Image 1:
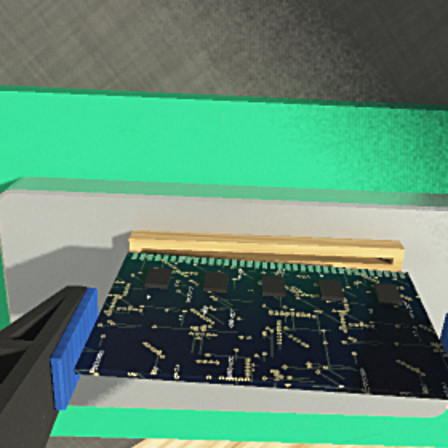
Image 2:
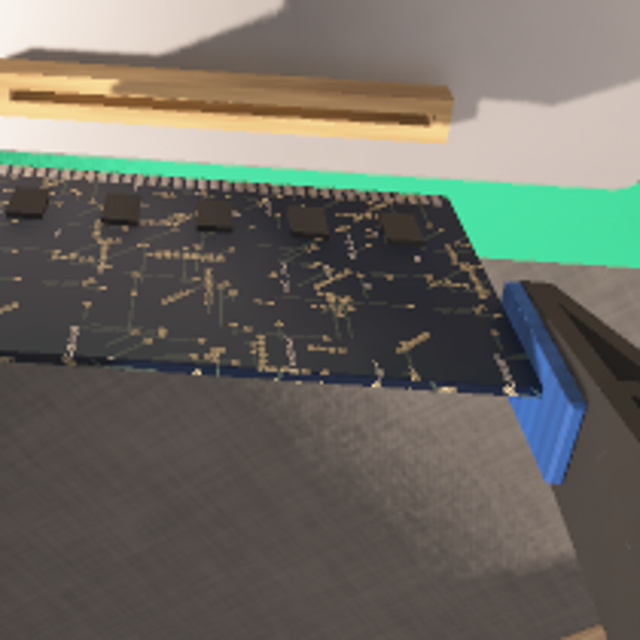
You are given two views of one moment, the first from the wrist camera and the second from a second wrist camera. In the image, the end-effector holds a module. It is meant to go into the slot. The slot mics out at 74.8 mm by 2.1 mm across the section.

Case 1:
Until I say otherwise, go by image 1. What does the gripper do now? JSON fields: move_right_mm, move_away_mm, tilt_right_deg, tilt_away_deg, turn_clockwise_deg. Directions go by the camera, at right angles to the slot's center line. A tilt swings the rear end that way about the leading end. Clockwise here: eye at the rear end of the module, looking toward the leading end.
{"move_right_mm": 0.0, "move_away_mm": 5.6, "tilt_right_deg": 2, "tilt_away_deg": -2, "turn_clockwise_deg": -1}
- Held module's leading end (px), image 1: [267, 264]
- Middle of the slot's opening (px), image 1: [266, 257]
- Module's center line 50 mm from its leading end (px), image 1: [270, 379]
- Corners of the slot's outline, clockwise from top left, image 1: [144, 249], [389, 258], [388, 265], [144, 255]
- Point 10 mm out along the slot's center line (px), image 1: [268, 271]
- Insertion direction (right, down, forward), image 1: [-0.01, -0.41, 0.91]
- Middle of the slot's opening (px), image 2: [220, 108]
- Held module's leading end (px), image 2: [220, 184]
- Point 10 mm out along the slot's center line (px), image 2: [219, 131]
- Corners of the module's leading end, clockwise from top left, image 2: [3, 164], [438, 194], [436, 203], [3, 173]
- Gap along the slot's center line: 18.1 mm
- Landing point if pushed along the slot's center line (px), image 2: [223, 137]
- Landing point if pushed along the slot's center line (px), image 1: [265, 239]
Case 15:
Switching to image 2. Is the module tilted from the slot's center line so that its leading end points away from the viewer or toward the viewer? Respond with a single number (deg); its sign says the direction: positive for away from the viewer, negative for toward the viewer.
3
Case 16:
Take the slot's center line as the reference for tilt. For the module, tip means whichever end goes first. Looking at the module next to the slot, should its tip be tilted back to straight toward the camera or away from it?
Its tip should be tilted back toward the camera.
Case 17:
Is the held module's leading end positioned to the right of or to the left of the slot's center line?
Right
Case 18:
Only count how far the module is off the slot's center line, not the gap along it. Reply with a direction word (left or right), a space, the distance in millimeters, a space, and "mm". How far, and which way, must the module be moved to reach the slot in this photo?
left 0.8 mm
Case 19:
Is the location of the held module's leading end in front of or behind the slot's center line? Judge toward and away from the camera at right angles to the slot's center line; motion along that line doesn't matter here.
Behind
